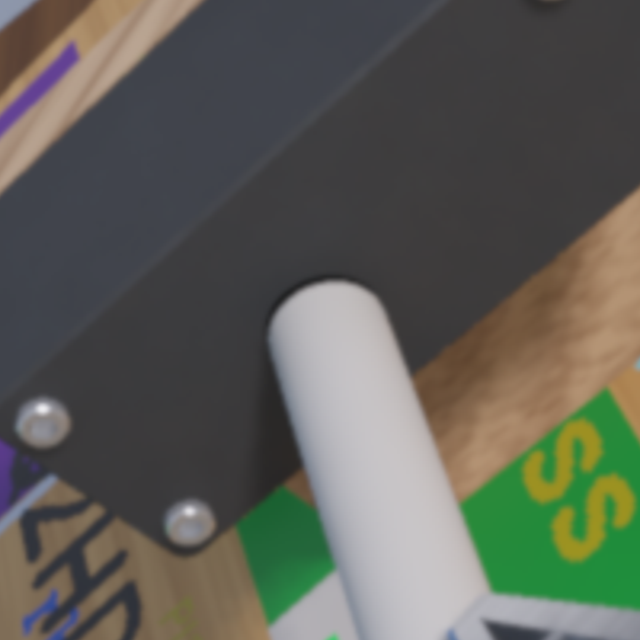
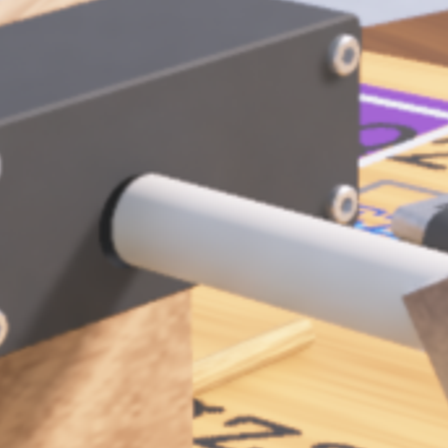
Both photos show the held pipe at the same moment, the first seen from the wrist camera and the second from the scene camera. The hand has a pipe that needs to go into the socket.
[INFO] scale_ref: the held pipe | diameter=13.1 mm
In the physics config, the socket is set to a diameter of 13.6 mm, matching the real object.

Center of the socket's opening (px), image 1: (324, 326)
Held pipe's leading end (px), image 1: (328, 333)
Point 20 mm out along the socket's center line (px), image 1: (362, 438)
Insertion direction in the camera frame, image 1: [-0.22, -0.65, 0.72]
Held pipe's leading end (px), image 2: (145, 220)
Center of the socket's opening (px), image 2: (132, 221)
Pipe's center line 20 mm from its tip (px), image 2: (246, 249)
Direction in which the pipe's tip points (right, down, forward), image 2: [-0.66, -0.31, 0.69]
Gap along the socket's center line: 2 mm
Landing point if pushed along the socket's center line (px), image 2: (134, 217)
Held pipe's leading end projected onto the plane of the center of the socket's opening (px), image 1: (324, 321)
